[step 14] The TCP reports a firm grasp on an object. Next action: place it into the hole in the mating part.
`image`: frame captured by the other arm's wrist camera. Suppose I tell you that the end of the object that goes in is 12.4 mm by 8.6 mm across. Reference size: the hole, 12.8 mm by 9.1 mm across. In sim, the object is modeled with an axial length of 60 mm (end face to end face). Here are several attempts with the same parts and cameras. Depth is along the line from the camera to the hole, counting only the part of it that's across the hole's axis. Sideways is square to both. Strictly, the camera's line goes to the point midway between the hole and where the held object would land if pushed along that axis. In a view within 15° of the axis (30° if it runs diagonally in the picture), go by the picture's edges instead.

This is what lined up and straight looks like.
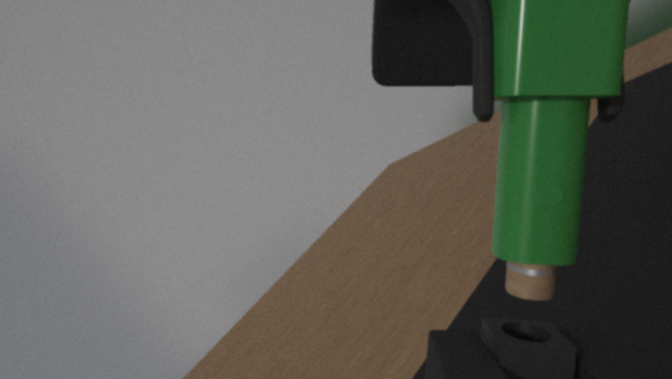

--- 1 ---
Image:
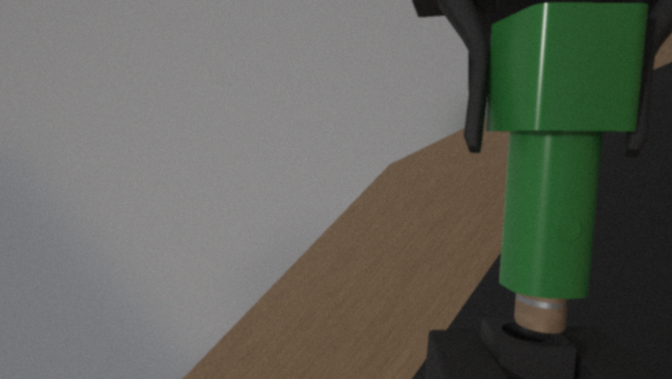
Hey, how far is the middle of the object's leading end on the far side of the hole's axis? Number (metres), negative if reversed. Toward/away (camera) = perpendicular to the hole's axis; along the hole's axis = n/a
-0.0002
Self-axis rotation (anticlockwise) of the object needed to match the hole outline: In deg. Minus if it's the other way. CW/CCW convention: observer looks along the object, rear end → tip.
-8
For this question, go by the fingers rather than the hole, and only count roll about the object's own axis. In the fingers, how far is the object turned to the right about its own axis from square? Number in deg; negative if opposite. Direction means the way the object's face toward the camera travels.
+26
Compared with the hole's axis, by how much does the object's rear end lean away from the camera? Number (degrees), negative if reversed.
+1
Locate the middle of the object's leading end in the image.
x=539, y=324

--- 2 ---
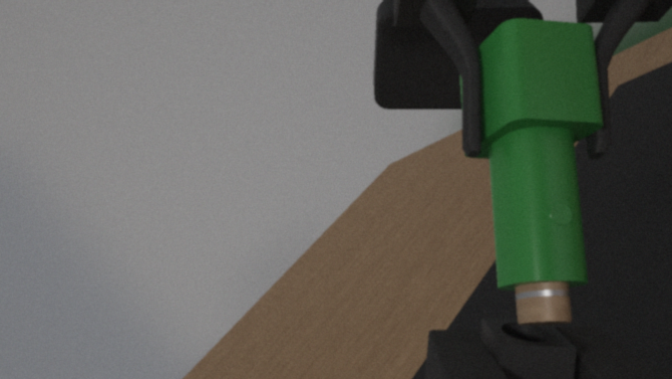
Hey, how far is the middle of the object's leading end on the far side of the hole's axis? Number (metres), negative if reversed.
-0.0002
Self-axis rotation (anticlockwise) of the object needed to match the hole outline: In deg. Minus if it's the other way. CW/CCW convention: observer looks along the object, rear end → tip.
-16
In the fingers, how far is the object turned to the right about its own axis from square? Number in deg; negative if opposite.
+15
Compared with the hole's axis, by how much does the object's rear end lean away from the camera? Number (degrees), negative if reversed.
+20
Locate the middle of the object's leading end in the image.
x=544, y=323

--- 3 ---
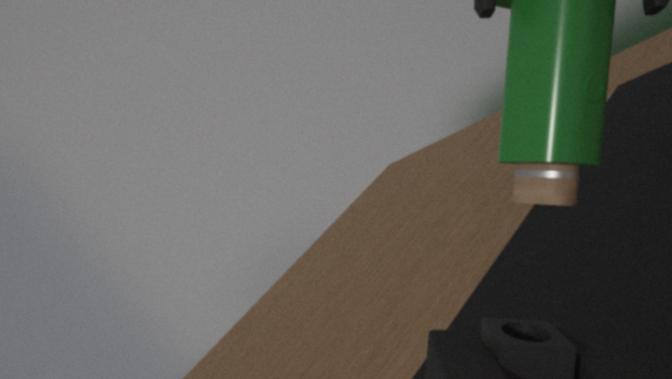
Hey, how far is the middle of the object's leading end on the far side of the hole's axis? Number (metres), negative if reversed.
-0.0059
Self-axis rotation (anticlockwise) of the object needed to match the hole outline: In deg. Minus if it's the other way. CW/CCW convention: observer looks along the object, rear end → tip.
-32
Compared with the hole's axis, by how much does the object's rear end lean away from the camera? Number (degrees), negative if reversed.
+5
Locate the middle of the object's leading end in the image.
x=543, y=204

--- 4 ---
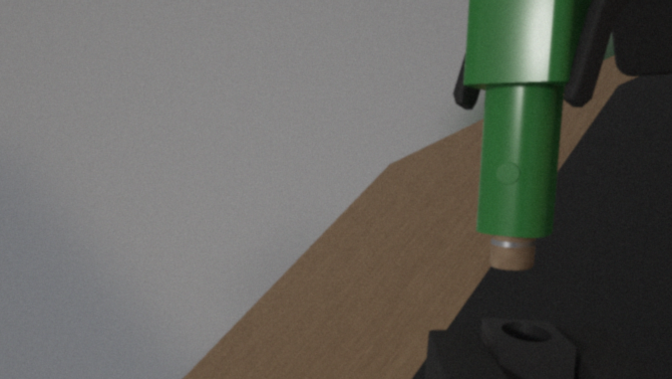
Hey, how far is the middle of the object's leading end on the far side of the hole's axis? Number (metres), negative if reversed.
+0.0119
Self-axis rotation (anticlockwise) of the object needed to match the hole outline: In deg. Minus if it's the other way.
+27
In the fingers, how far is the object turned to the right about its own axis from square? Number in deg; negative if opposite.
+20
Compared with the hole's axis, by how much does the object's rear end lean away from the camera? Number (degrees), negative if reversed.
+1
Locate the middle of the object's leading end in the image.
x=511, y=265

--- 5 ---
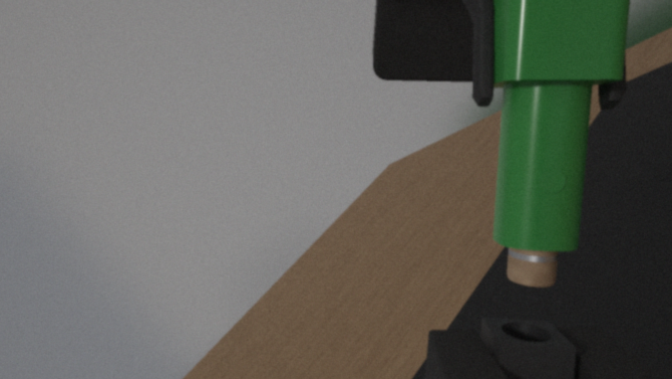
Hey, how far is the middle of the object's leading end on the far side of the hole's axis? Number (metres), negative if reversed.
+0.0001
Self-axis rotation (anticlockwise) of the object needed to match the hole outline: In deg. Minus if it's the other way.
0
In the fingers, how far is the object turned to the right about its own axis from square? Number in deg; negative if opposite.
0
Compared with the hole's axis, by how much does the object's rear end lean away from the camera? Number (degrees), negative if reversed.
0
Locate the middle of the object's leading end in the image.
x=530, y=279

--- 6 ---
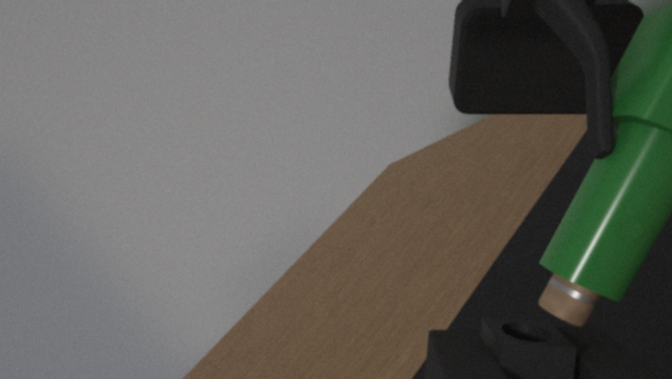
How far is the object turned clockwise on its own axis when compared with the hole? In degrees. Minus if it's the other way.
0
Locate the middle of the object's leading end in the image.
x=559, y=314

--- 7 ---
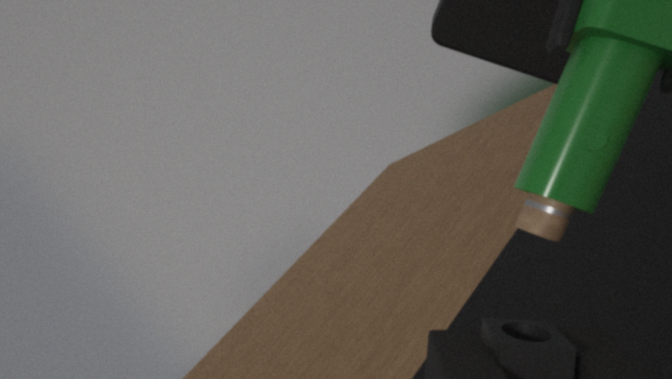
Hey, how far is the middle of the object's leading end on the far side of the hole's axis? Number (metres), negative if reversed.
+0.0054
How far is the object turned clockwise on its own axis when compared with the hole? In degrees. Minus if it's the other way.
0
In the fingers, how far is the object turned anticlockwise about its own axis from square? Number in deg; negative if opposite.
0
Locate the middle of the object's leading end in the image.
x=536, y=234
